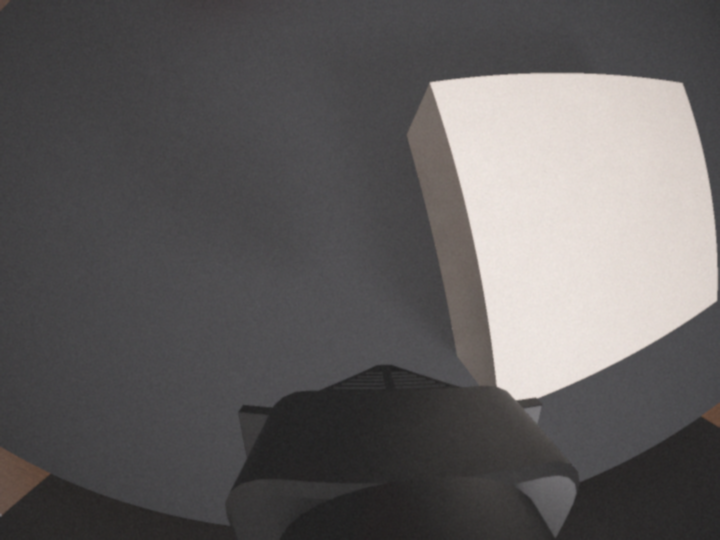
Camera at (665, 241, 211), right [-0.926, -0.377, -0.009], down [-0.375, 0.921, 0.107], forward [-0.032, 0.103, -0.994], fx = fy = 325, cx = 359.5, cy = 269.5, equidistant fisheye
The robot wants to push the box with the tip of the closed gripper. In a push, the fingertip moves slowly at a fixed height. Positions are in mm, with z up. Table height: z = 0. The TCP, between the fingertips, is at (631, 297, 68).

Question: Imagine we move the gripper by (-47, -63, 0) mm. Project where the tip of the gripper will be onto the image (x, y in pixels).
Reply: (521, 286)

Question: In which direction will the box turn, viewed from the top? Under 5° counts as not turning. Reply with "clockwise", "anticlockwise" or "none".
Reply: none

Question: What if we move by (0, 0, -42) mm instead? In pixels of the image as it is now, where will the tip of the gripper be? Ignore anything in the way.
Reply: (380, 343)

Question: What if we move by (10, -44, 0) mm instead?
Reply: (402, 280)

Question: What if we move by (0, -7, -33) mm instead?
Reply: (385, 337)

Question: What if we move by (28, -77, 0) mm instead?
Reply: (392, 195)
